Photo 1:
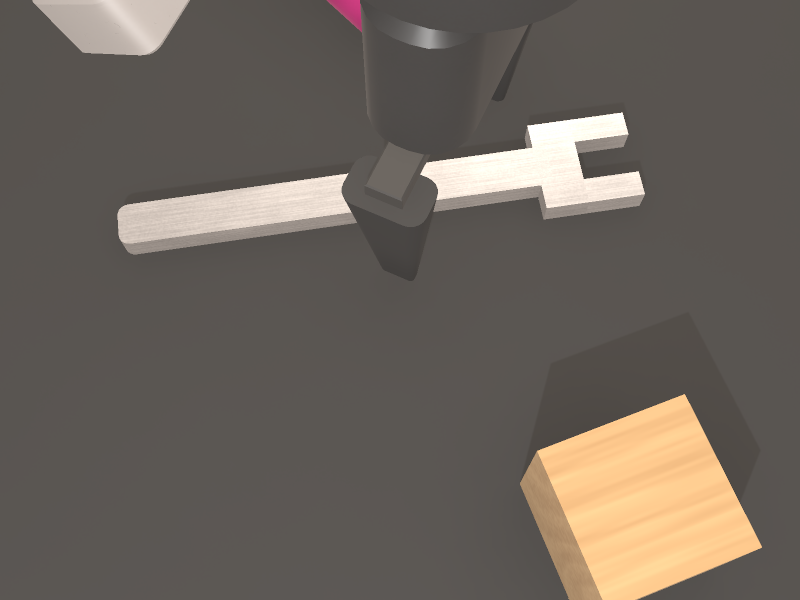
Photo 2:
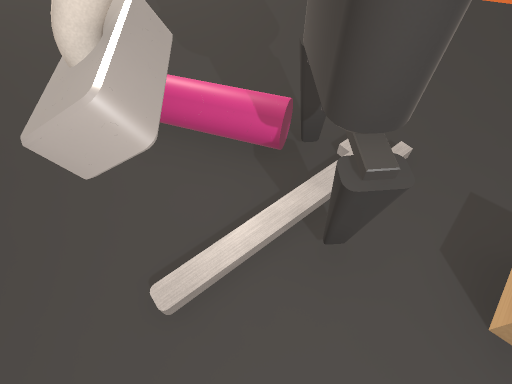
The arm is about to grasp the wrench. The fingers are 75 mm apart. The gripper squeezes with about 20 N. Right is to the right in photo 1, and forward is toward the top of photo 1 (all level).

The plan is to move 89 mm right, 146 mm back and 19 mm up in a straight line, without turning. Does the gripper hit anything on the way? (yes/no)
yes
